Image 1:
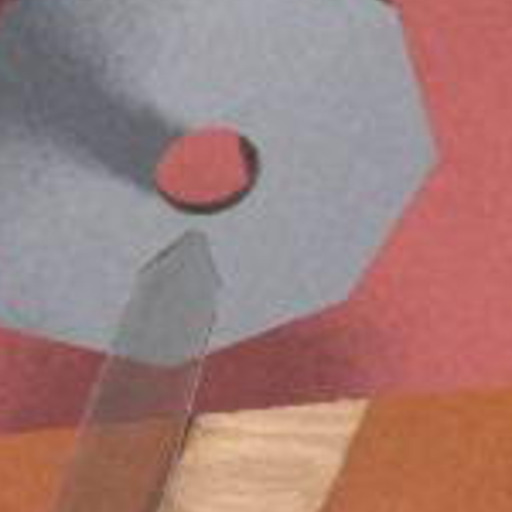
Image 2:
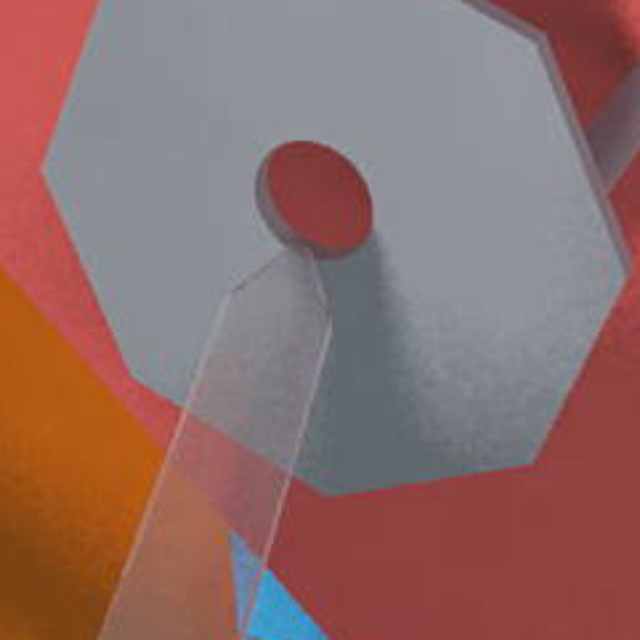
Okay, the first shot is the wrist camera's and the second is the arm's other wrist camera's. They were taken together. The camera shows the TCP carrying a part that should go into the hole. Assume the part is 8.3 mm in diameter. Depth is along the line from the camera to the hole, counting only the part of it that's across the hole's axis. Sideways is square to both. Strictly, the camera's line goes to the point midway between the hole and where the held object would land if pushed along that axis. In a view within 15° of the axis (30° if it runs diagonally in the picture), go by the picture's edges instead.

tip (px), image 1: (195, 237)
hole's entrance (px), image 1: (208, 172)
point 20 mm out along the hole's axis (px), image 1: (234, 297)
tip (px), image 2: (298, 254)
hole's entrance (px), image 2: (313, 201)
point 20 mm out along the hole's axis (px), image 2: (178, 331)
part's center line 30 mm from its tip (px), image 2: (193, 576)
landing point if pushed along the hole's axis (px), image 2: (346, 205)
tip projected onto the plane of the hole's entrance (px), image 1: (187, 190)

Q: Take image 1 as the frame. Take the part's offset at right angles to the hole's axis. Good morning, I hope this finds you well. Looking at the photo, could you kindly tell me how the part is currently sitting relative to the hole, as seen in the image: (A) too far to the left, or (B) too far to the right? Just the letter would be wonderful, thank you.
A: A

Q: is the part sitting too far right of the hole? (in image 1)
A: no

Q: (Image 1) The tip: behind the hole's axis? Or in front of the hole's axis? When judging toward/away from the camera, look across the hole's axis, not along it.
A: behind

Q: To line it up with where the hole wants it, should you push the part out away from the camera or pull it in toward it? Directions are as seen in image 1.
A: Pull in

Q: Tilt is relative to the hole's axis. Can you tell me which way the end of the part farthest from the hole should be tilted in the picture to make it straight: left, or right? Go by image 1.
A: Right

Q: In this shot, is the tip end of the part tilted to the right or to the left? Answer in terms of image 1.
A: It's tilted to the right.

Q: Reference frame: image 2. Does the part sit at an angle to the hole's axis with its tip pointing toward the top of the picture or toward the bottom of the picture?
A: up
